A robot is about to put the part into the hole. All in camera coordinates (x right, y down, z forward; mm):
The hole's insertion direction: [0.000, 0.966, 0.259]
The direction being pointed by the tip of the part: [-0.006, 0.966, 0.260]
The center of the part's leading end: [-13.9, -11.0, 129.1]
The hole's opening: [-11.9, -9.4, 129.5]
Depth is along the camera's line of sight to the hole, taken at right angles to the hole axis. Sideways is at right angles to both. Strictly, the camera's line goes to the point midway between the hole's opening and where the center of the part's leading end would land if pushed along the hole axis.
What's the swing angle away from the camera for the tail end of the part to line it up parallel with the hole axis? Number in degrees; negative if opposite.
0.1
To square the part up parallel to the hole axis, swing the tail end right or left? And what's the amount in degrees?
0.3° left
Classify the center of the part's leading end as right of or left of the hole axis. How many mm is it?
2 mm left
